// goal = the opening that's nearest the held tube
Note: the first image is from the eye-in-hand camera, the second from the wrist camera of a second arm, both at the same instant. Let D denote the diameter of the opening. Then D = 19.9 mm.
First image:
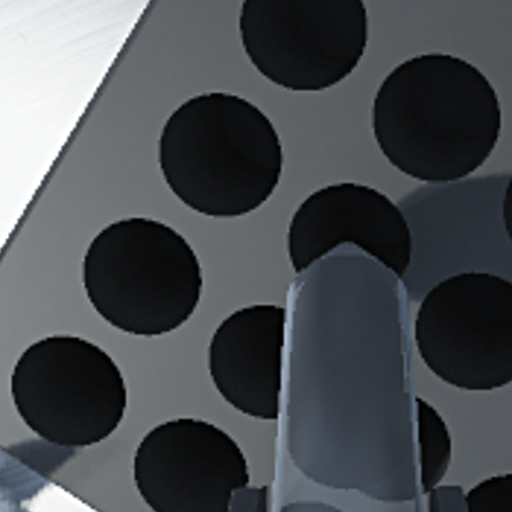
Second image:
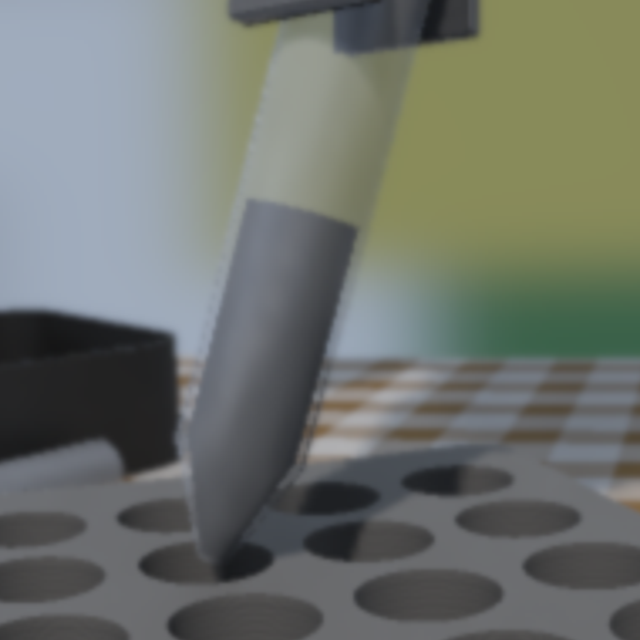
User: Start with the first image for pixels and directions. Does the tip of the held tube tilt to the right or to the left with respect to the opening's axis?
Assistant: left
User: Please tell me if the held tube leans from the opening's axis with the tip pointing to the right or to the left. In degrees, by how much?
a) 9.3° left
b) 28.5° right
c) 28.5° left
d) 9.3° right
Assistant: a
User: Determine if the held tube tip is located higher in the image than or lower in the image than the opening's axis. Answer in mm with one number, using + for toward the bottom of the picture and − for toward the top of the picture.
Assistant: 1.5
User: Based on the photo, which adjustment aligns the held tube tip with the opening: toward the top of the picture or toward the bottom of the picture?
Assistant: up
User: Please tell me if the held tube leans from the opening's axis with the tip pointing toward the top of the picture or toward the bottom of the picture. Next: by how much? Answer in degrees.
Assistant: up, 14.4°
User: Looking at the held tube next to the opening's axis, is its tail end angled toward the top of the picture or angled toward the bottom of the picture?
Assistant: down
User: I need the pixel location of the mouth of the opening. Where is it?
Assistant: (349, 244)
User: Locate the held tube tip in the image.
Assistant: (347, 254)
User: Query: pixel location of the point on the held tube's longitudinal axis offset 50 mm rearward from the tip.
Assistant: (348, 436)
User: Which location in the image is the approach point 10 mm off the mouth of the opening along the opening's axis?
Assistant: (338, 260)
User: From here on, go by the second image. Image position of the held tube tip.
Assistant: (212, 558)
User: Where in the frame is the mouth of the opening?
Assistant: (206, 561)
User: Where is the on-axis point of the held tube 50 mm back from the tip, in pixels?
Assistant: (300, 223)
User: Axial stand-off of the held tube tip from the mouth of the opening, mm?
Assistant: 0.8 mm
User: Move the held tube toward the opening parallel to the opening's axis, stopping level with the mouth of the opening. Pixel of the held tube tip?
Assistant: (212, 563)
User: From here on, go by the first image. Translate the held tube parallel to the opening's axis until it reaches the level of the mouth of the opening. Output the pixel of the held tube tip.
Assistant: (348, 253)
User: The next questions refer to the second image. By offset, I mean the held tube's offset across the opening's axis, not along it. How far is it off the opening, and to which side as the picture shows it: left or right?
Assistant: 0.9 mm to the right
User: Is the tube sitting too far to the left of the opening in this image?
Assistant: No
